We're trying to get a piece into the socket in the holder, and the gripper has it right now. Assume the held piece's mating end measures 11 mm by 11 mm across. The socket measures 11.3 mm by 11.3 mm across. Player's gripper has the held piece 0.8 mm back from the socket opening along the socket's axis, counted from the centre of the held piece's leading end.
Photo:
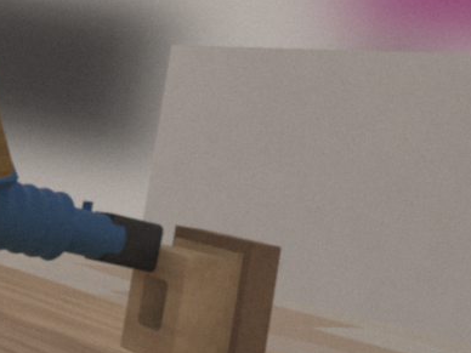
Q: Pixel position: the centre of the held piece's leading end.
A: (148, 247)
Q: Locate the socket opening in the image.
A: (152, 302)
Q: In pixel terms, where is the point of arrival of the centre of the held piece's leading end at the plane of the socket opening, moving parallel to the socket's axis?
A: (151, 248)
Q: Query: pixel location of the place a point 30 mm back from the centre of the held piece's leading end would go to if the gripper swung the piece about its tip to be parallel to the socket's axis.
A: (29, 231)
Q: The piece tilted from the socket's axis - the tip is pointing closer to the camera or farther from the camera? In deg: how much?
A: Farther, 1°
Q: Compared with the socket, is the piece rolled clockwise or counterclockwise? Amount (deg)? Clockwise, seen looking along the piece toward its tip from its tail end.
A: Counterclockwise, 3°
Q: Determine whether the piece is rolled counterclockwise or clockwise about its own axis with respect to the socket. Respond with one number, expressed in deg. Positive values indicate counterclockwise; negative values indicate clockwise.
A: 3
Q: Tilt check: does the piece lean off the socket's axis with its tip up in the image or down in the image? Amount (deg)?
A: Down, 4°
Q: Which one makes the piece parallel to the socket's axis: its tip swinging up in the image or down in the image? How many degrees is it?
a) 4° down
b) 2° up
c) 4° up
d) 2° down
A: c
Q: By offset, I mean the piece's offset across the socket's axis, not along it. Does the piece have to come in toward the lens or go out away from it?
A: in
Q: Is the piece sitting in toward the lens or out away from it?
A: out
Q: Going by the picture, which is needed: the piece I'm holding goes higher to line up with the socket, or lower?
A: lower
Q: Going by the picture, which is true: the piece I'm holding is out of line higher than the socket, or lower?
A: higher
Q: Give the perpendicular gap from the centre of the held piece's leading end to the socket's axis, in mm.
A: 13 mm
